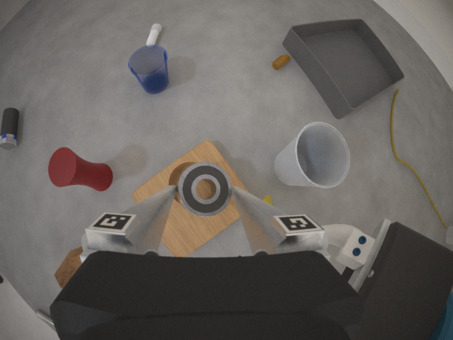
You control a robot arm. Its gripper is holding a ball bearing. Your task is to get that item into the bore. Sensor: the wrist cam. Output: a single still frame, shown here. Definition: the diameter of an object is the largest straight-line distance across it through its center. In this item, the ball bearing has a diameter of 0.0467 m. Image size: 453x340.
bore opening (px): (190, 183)
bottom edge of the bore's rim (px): (190, 206)
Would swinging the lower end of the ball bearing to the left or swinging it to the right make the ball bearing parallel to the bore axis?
right
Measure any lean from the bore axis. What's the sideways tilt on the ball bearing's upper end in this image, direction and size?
Right, 13.5°
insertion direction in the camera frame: [-0.12, 0.14, 0.98]
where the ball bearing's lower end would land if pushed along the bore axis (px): (201, 191)
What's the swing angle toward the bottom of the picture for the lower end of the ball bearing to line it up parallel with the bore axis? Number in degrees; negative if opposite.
0.4
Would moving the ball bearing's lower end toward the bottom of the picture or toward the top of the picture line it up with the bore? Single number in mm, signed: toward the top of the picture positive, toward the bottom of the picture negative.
7
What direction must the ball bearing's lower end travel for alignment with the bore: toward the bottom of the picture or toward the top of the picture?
up
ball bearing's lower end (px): (201, 189)
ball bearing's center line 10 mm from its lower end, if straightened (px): (201, 189)
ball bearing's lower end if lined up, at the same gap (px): (188, 181)
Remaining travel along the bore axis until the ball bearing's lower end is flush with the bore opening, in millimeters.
Unclear from nearly end-on: roughly 13 to 36 mm. A side view would help.
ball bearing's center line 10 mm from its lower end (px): (204, 189)
